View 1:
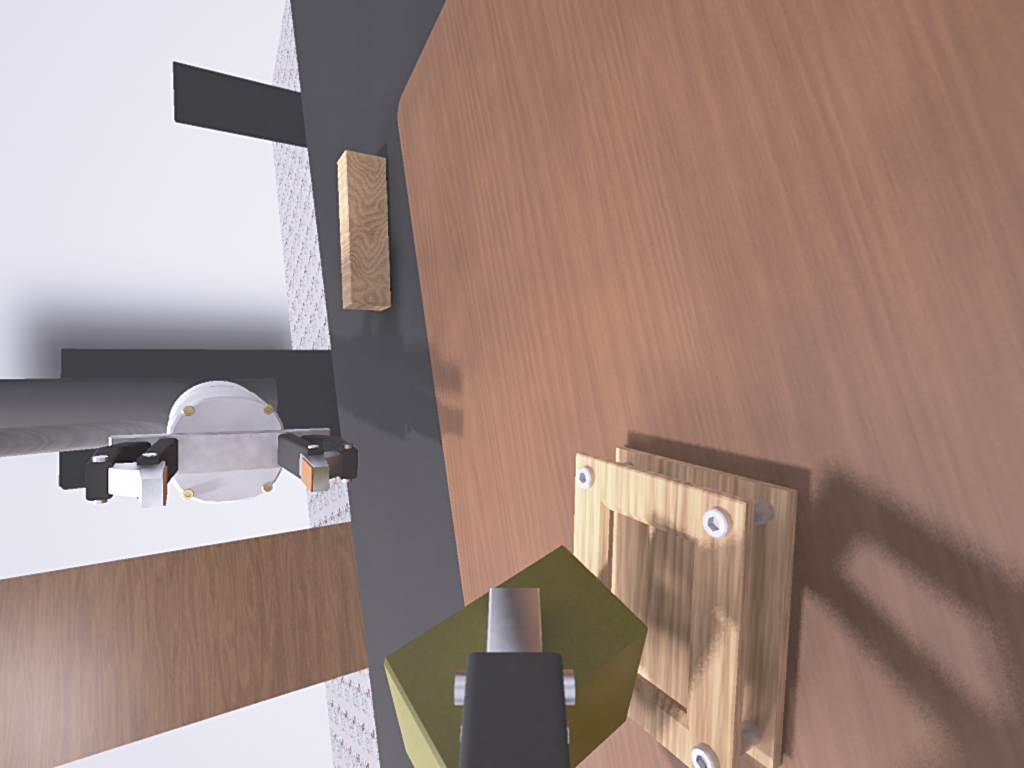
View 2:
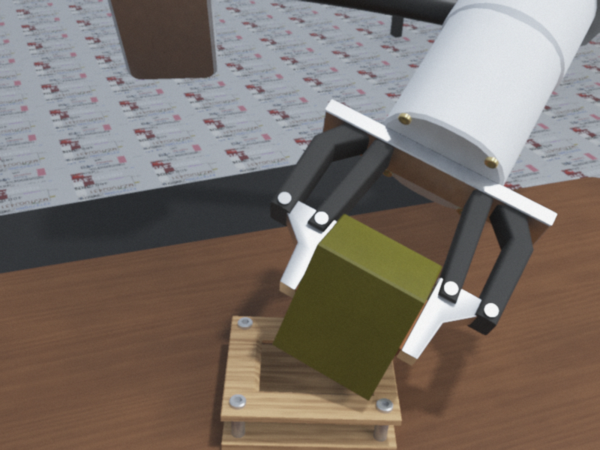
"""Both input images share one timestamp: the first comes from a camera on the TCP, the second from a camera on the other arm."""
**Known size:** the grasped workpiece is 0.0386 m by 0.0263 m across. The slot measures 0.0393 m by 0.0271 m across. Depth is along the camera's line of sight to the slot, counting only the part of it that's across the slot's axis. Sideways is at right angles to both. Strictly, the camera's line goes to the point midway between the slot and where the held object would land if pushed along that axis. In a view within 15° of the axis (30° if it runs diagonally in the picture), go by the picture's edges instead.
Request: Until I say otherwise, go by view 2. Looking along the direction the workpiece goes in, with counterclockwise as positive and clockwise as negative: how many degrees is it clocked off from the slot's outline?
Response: -24°
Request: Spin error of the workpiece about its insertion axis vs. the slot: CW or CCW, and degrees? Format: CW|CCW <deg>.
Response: CW 24
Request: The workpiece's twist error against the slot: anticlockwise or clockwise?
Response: The twist error is clockwise.
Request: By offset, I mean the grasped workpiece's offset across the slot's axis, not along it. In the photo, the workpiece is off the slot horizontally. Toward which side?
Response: The right side
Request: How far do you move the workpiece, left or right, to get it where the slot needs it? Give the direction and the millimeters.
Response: 6.7 mm left
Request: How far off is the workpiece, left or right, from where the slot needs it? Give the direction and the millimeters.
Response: 6.7 mm right
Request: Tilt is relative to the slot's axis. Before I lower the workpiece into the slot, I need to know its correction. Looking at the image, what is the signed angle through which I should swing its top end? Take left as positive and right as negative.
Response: 17°
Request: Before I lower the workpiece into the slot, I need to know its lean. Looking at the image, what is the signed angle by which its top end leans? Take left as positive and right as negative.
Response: -17°
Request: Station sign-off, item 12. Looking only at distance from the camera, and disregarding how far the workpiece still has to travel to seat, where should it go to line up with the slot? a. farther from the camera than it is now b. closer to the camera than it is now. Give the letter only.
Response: a
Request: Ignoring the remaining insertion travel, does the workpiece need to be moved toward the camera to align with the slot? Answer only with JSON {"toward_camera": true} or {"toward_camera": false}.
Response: {"toward_camera": false}
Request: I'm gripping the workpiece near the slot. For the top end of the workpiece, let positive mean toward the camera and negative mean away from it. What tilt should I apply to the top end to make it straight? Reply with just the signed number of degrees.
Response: 3
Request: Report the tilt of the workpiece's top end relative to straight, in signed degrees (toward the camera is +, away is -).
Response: -3°
